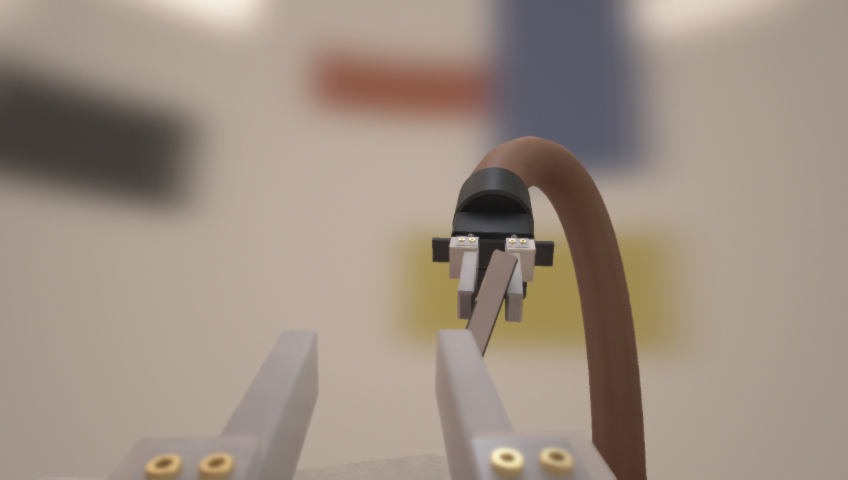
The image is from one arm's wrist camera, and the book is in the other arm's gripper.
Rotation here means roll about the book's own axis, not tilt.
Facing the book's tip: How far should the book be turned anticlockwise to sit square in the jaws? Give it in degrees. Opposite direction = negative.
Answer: 18
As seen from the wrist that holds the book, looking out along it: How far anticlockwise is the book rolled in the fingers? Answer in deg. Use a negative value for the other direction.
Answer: 18
